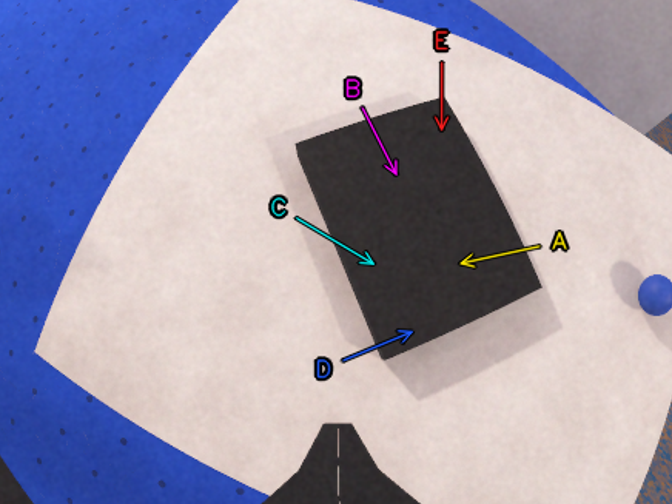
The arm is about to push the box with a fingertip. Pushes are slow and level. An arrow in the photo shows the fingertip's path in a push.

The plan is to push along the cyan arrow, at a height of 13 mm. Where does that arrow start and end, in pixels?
From [296, 218] to [373, 263]

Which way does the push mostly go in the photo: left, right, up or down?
right

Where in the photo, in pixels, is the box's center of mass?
[417, 217]

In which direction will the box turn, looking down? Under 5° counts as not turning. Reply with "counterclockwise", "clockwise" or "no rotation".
counterclockwise
